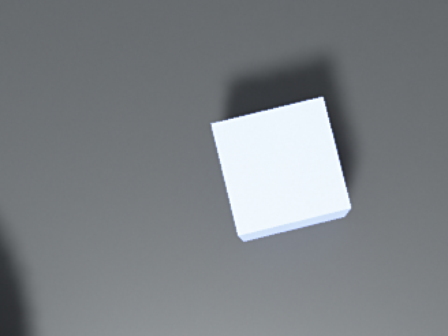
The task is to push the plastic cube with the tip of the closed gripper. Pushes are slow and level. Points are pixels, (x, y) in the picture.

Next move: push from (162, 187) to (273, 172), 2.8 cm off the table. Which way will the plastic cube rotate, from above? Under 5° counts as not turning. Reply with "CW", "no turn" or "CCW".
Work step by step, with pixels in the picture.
In the picture, it goes mostly right.
The center of mass is at (281, 172).
The push's line passes through the center of mass.
Pushing right, through the center of mass, slides it with almost no turn.
Answer: no turn
